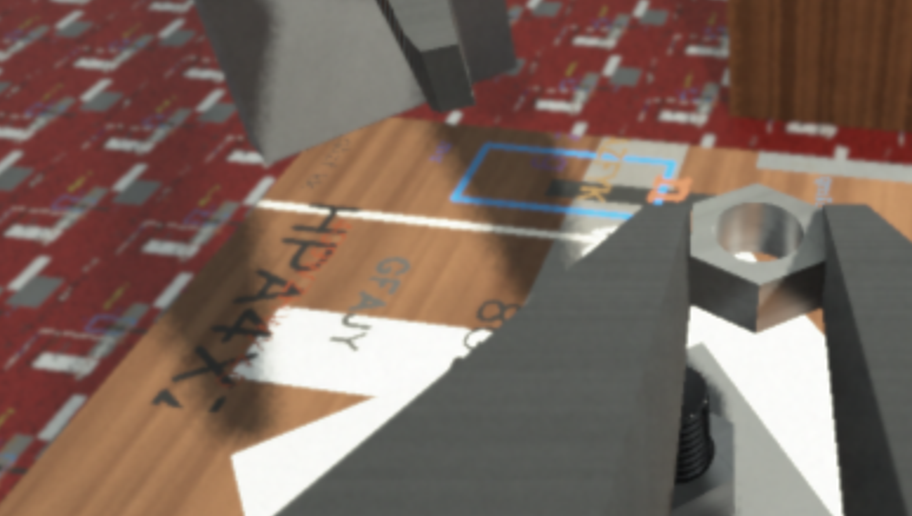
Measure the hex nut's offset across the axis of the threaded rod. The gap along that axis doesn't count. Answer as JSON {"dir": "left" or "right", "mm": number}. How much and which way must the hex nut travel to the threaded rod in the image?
{"dir": "left", "mm": 11.2}
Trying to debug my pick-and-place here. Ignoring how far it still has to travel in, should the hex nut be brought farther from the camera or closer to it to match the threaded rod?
Closer
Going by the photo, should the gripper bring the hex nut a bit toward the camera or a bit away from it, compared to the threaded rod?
A bit toward the camera, 5.1 mm.
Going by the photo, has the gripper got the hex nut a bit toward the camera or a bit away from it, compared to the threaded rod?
A bit away from the camera, 5.1 mm.
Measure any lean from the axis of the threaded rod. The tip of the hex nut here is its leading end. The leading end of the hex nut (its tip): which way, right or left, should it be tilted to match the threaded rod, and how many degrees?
Right, 3°
